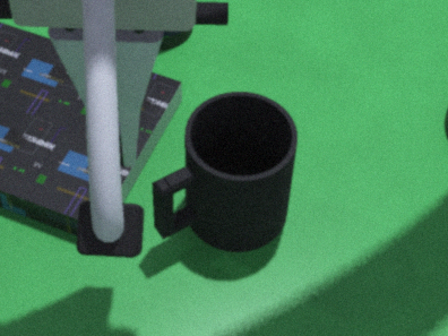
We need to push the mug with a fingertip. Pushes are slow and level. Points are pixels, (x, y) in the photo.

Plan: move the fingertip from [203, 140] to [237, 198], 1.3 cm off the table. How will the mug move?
It slides, and turns clockwise by about 35° (seen from above).
